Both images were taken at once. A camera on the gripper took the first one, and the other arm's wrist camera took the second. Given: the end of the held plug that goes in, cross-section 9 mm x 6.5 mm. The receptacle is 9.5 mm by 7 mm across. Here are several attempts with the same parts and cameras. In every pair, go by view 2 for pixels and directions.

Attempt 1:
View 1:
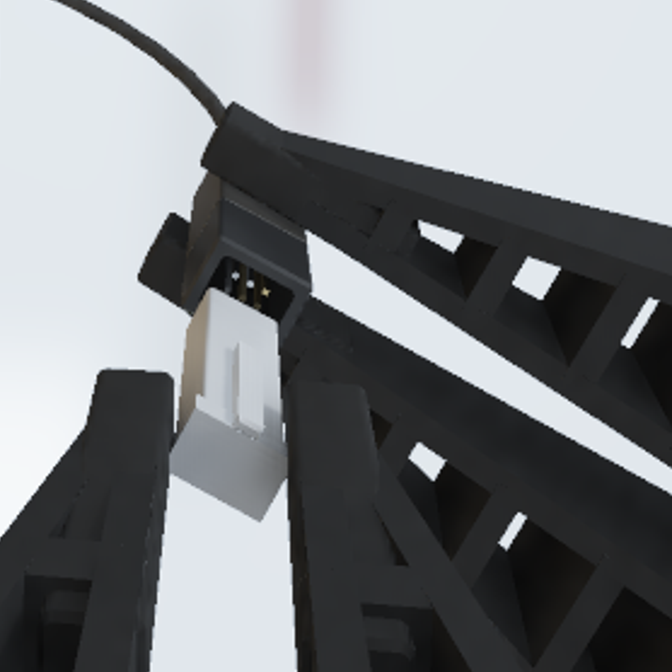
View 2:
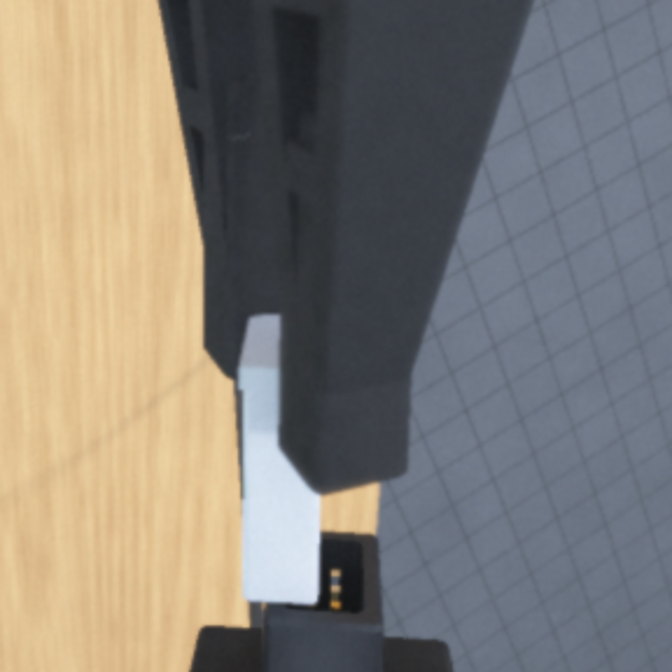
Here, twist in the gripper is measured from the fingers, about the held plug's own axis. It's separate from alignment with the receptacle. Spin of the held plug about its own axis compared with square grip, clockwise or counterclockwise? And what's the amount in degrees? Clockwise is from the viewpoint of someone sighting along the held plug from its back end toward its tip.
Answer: 26.1° clockwise

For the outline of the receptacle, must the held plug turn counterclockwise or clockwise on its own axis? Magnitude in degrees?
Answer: 0.5° clockwise

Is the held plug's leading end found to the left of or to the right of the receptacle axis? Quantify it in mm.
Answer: 3.8 mm left

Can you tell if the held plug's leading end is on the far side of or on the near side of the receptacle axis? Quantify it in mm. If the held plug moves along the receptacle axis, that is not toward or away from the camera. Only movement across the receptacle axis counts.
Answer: 0.1 mm to the far side

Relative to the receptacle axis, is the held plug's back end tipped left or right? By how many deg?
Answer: 0.0°

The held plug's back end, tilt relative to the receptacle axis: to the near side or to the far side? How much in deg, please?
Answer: 0.0°
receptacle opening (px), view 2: (324, 573)

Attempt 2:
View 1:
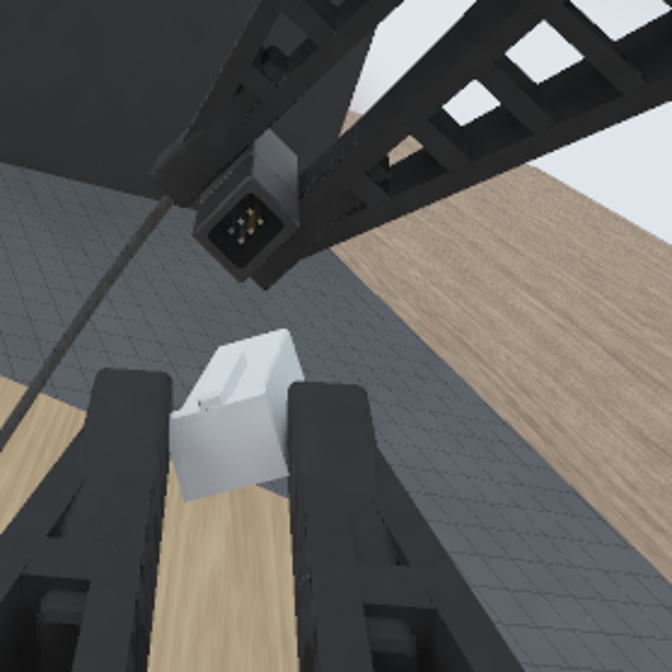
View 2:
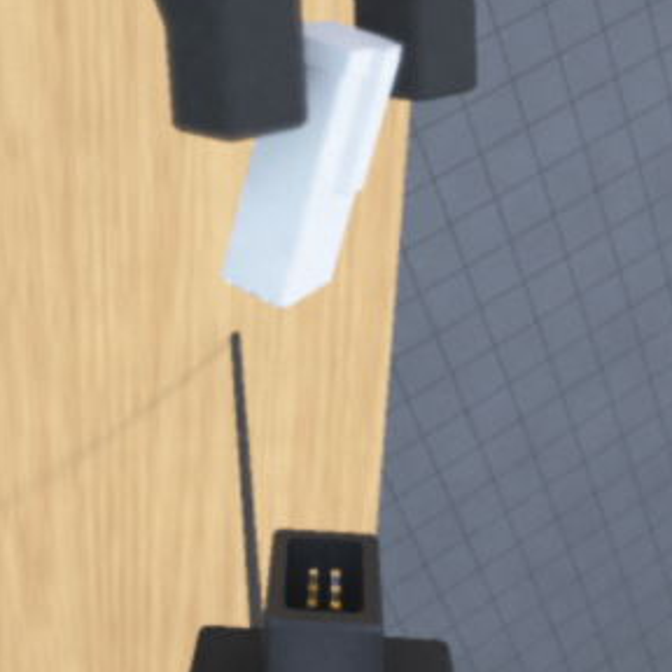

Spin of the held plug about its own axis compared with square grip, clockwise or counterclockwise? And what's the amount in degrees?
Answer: 20.6° counterclockwise

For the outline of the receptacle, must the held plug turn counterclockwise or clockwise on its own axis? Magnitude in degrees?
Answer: 26.2° counterclockwise

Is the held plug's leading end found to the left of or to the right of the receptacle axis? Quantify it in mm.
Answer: 4.7 mm left

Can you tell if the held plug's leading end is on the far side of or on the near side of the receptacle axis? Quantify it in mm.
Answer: 0.9 mm to the far side

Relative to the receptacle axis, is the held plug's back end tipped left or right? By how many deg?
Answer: 13.3° right

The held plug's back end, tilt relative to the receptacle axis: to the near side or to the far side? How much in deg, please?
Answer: 3.5° to the near side
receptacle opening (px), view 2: (324, 573)

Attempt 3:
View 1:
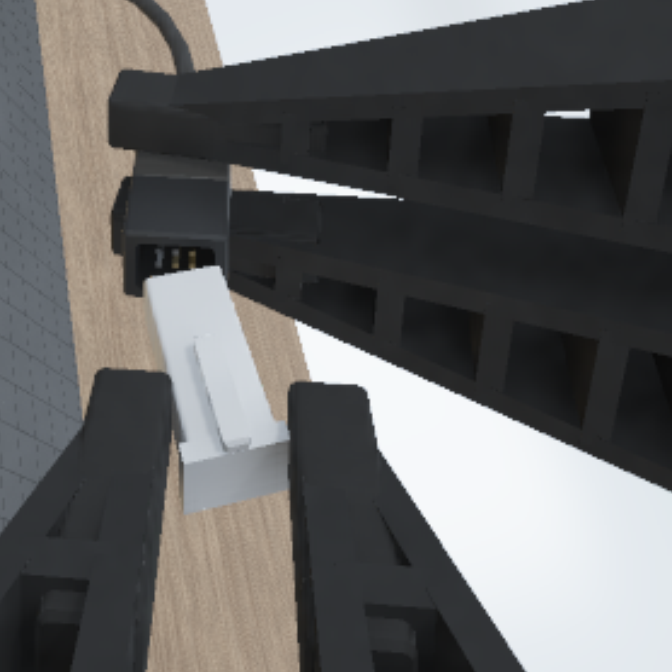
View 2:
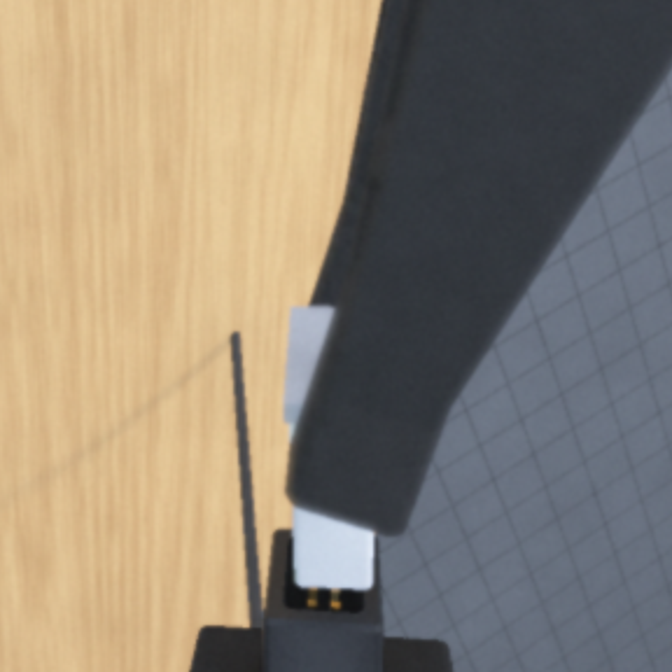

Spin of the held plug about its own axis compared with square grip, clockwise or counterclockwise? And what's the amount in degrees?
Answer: 0.2° clockwise

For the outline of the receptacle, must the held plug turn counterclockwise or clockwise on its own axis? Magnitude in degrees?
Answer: 0.0°

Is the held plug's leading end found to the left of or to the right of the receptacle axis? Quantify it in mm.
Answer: 0.8 mm right

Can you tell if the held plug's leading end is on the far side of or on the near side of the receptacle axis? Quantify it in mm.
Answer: 1.1 mm to the near side

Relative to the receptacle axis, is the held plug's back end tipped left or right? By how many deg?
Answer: 1.3° left

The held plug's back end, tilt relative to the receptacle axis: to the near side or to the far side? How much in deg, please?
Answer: 17.7° to the near side
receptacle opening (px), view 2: (324, 573)

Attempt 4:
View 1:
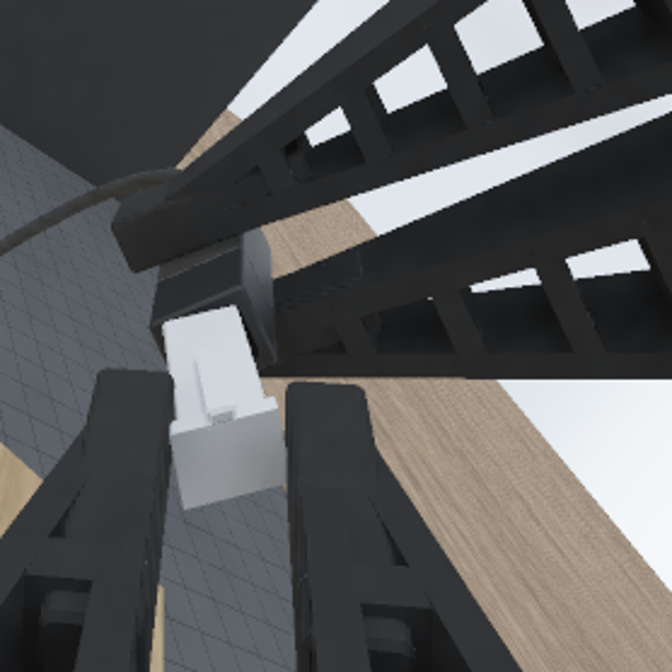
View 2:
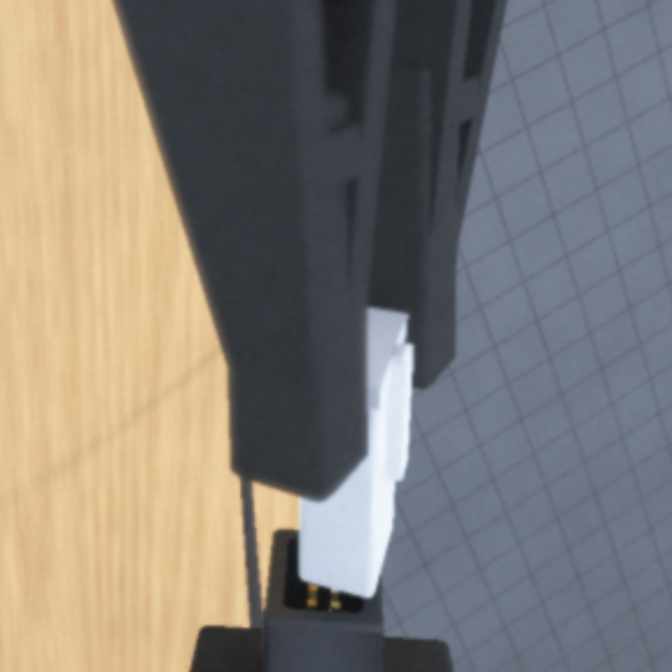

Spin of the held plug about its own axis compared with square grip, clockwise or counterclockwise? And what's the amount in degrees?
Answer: 12.7° counterclockwise

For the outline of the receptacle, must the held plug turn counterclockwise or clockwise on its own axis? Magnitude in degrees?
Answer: 14.3° counterclockwise

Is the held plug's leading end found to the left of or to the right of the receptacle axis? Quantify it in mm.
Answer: 2.0 mm right

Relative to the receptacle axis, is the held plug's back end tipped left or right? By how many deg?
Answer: 0.4° left

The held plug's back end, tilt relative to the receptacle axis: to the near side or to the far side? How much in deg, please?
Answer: 9.5° to the near side
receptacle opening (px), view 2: (324, 573)

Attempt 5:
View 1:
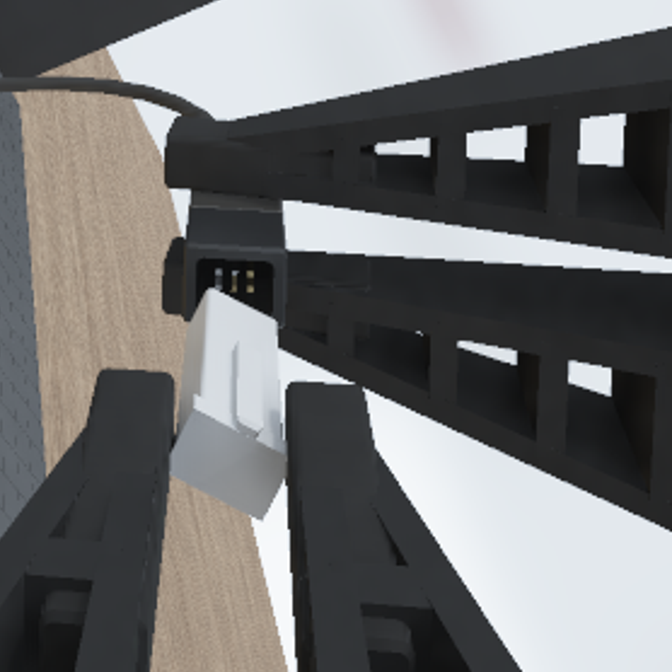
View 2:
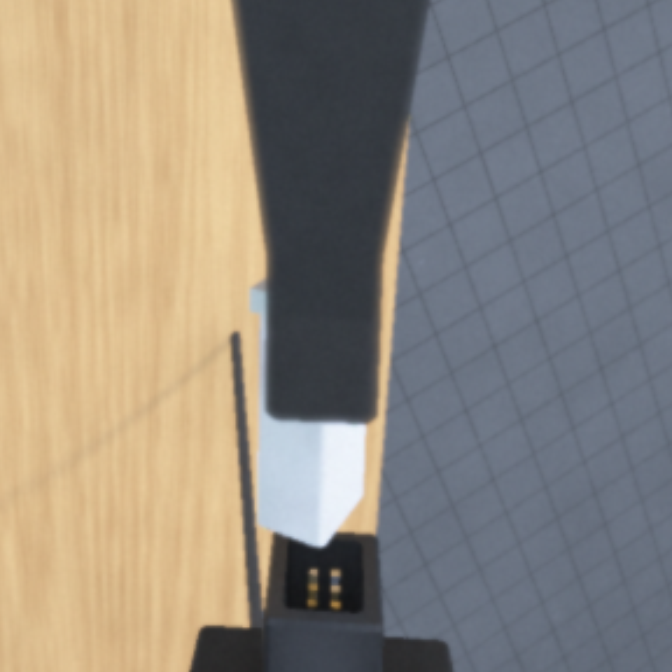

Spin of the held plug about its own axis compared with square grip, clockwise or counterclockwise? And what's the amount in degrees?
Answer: 24.5° clockwise

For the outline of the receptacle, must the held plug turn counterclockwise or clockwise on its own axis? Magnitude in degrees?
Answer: 24.5° counterclockwise

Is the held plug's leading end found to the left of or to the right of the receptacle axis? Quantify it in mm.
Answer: 1.3 mm left

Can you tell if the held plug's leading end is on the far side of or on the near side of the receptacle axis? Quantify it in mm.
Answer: 0.3 mm to the far side

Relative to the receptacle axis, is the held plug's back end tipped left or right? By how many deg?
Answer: 0.0°

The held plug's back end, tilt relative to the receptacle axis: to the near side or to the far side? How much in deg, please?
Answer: 0.0°
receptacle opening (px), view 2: (324, 573)
